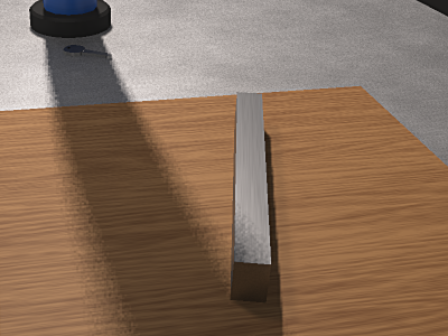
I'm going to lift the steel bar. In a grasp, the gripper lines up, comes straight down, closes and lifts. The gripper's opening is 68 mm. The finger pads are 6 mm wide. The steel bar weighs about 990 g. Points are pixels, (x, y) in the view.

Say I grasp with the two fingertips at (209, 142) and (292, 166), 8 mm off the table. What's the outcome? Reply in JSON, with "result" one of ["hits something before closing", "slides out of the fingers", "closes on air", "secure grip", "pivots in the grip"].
{"result": "pivots in the grip"}
